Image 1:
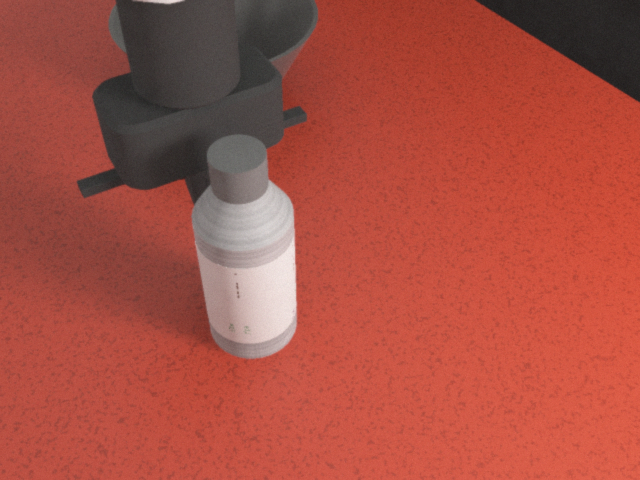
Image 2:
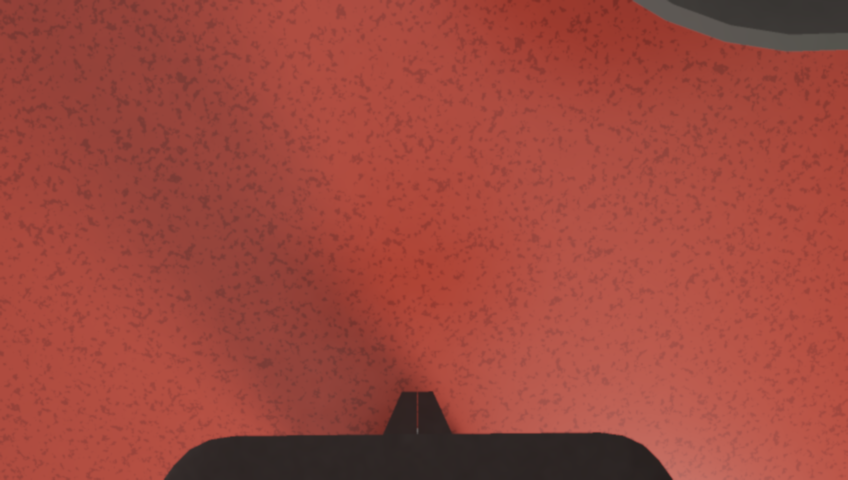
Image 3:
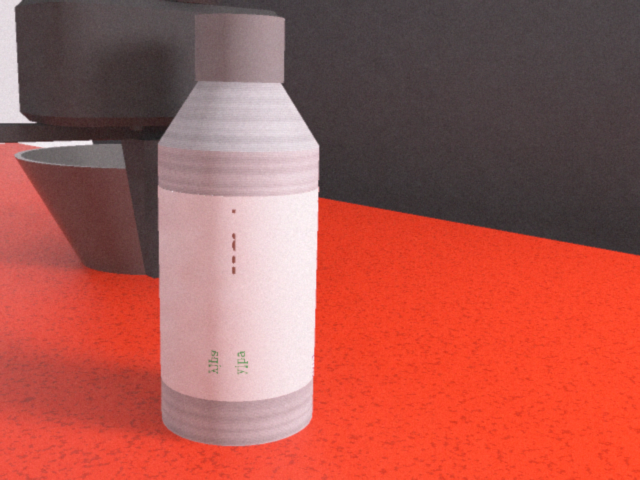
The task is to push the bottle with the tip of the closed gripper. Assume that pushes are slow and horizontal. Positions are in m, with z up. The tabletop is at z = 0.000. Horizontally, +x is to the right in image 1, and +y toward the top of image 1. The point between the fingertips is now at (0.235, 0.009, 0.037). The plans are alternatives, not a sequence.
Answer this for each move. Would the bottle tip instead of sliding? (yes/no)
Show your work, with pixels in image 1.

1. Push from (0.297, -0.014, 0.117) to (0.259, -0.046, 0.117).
Center of mass: (247, 260)
Path: (311, 143) to (230, 186)
The push is 0.117 m up, and the edge of the base is 0.026 m past the center of mass.
Tipping takes table friction over about 0.2, and most tables have more.
Answer: yes

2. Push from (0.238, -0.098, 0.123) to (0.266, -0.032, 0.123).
Center of mass: (247, 260)
Path: (169, 257) to (245, 157)
The push is 0.123 m up, and the edge of the base is 0.026 m past the center of mass.
Tipping takes table friction over about 0.2, and most tables have more.
Answer: yes
